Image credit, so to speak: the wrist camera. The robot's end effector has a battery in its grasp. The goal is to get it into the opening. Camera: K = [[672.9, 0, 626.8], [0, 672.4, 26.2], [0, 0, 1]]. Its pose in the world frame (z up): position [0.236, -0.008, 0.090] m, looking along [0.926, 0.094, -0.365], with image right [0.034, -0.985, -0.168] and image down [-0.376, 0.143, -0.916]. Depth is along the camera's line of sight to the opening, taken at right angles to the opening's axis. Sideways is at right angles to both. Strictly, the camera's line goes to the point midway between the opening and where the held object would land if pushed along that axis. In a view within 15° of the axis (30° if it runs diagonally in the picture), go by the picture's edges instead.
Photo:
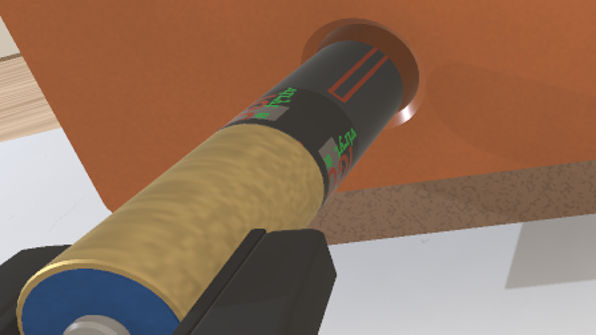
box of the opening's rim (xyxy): [310, 27, 415, 122]
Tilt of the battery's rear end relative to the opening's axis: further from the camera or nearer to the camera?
nearer
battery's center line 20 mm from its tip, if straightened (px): (289, 159)
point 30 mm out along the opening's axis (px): (256, 195)
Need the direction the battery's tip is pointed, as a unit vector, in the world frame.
[1.00, 0.03, -0.06]
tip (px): (356, 84)
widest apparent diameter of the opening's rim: 109 px
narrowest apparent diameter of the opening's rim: 89 px
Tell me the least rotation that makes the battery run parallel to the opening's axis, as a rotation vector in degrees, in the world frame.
[0, -3, -1]
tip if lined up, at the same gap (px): (357, 83)
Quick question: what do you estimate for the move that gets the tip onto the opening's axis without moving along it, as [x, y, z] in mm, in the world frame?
[0.0, -0.2, 0.2]
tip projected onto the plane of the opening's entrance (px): (362, 77)
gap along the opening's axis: 2.4 mm
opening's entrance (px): (363, 76)
